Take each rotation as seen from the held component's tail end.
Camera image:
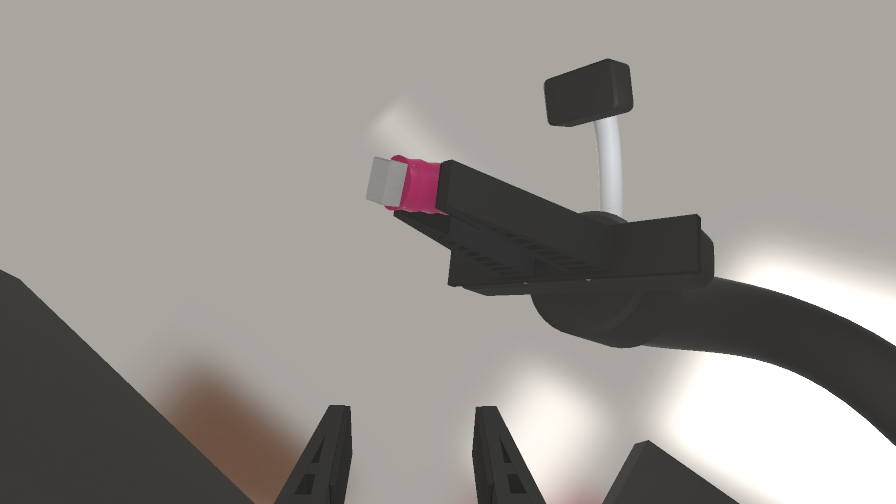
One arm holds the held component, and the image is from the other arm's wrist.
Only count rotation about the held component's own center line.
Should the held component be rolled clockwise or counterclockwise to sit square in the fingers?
Clockwise

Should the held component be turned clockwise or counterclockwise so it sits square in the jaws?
Clockwise

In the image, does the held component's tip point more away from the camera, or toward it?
Toward
